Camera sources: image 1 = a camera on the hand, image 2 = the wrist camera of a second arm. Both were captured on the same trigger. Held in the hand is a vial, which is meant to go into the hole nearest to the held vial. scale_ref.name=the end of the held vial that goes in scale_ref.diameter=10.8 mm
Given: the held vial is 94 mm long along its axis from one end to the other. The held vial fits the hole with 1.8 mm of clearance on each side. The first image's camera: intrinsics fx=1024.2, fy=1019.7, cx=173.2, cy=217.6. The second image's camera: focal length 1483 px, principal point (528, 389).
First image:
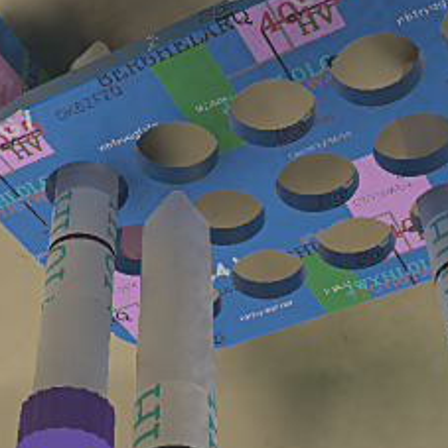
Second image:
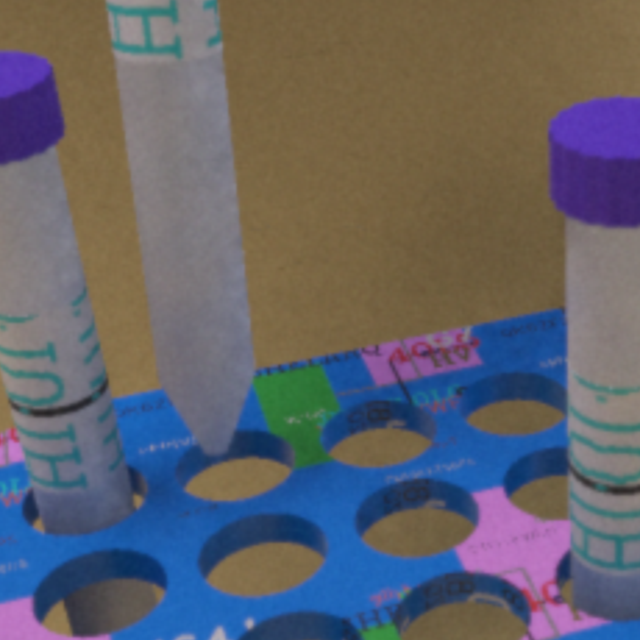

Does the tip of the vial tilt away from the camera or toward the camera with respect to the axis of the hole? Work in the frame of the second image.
toward
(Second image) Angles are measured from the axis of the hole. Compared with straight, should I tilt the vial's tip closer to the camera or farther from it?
Farther from the camera.
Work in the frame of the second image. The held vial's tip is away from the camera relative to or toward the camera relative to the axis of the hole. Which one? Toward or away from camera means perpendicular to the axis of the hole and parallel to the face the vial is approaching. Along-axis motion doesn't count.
toward
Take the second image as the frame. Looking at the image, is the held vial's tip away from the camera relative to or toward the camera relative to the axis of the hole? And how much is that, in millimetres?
4.2 mm toward
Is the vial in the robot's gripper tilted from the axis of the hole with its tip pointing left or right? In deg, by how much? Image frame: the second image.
3° left
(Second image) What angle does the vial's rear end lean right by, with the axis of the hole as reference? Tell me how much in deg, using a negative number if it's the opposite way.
3
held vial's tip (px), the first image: (176, 196)
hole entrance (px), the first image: (176, 153)
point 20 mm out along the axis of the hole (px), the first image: (176, 241)
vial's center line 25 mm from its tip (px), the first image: (175, 298)
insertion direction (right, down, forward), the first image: [0.00, -0.72, 0.70]
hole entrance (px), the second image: (235, 464)
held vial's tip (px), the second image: (215, 449)
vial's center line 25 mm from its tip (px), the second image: (191, 246)
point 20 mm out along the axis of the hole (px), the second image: (211, 321)
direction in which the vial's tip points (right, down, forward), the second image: [0.01, 0.90, 0.44]
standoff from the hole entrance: 5.5 mm
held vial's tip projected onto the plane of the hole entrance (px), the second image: (222, 487)
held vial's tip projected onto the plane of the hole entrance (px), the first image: (176, 173)
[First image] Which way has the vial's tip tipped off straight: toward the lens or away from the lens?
Away from the lens, by 8°.
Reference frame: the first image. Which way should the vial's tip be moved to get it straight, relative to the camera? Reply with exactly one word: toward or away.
toward
